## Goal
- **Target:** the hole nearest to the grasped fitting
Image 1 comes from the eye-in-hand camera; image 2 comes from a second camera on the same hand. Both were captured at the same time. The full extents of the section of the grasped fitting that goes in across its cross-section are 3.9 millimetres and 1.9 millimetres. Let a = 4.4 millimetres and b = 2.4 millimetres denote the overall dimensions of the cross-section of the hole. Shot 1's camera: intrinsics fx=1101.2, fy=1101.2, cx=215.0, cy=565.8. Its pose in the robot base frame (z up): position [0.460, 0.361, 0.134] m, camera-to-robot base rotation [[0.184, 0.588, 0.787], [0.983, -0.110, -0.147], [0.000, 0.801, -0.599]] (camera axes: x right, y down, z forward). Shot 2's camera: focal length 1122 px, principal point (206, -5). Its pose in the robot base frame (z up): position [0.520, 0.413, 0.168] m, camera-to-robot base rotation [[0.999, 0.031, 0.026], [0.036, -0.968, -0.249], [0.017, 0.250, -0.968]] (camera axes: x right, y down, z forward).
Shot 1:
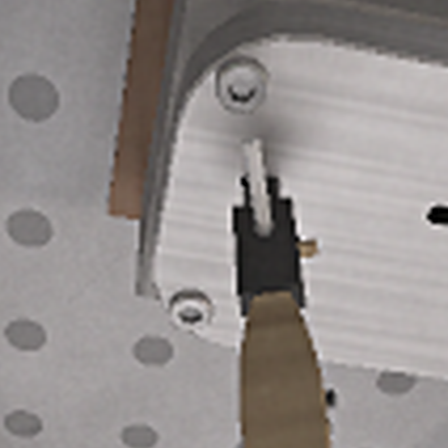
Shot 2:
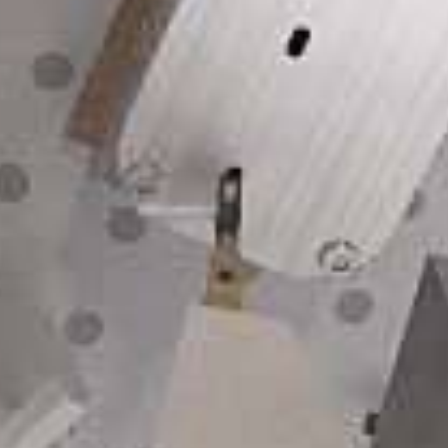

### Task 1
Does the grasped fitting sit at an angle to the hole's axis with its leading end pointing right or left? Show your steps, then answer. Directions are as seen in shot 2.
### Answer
Leading end at (230, 182)
30 mm back along its center line: (224, 290)
If it were straight, that would be at (241, 301)
The difference has a component of 15.6 px left
At about 9.66 px/mm, that's 15.6 / 9.66 = 1.6 mm
Its back end leans asin(1.6 / 30) = 3° that way, so its leading end points right
Answer: right
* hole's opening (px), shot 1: (261, 183)
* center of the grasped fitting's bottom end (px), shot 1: (260, 184)
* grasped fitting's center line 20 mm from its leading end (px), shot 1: (272, 300)
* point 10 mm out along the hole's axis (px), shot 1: (263, 243)
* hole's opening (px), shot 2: (231, 181)
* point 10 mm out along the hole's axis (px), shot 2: (234, 214)
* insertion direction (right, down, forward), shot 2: [-0.02, -0.25, 0.97]
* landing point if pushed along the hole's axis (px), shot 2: (230, 181)
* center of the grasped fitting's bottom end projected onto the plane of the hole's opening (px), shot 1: (260, 182)
